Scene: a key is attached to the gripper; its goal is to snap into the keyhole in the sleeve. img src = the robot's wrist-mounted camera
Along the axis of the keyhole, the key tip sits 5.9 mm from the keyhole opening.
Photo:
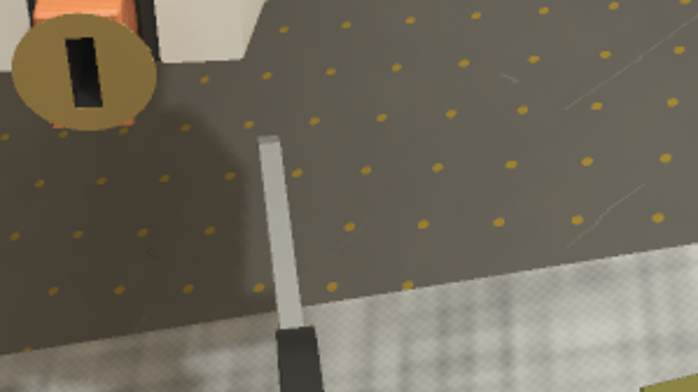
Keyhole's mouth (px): (84, 73)
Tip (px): (268, 143)
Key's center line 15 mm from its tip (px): (284, 280)
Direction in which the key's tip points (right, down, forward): [-0.12, -0.70, 0.70]
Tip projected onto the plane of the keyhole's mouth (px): (269, 103)
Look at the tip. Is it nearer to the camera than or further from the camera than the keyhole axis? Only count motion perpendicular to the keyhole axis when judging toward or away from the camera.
Further
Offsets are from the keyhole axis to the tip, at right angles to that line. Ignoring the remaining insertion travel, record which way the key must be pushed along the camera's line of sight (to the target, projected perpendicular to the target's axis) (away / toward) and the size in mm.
Toward, 1.5 mm
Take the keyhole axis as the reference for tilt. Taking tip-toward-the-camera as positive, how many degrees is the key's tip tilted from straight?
10 degrees
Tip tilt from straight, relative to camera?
10° toward the camera.
